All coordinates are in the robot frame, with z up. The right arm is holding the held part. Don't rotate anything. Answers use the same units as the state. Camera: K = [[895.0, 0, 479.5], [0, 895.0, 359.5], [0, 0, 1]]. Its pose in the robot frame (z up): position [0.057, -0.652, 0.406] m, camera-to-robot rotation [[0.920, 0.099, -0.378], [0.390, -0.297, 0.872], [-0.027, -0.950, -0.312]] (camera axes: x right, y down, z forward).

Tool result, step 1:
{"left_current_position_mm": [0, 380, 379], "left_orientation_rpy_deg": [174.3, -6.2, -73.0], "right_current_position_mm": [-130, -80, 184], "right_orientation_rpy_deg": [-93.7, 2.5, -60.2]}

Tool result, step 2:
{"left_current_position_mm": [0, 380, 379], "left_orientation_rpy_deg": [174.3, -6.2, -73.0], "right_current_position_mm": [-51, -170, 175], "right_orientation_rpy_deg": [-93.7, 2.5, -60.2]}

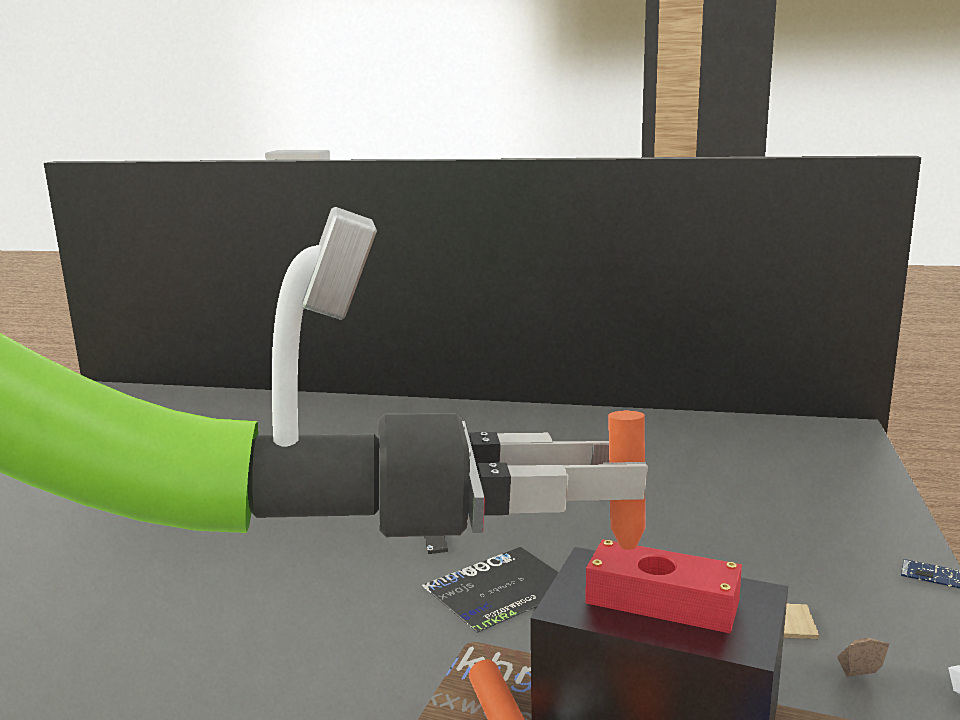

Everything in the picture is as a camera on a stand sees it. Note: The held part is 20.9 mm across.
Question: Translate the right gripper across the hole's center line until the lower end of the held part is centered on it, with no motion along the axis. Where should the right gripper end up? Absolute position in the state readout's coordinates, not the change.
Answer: [-35, -161, 175]
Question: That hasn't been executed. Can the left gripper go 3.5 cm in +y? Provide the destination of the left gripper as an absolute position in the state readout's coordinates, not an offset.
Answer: [0, 415, 379]
